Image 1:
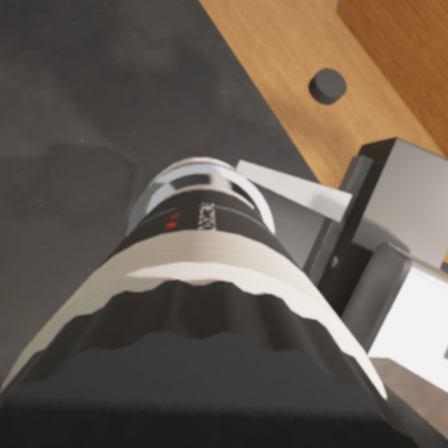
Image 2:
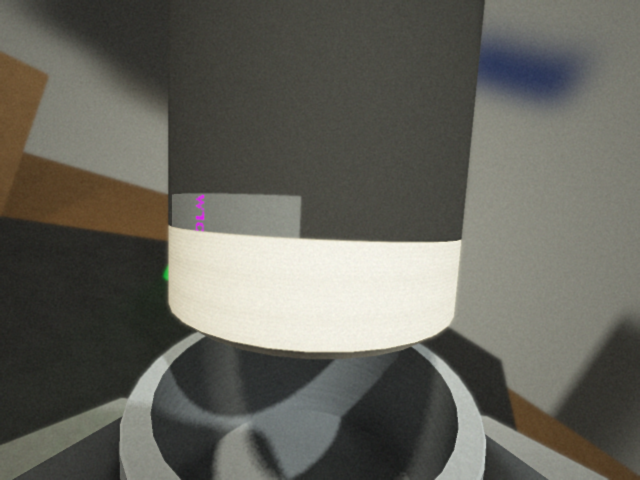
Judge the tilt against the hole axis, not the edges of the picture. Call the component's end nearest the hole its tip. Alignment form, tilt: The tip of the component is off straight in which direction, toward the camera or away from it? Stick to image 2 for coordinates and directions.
The tip is off straight by 2° toward the camera.

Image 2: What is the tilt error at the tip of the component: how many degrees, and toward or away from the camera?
2° toward the camera

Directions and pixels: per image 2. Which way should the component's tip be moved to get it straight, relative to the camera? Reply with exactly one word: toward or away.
away
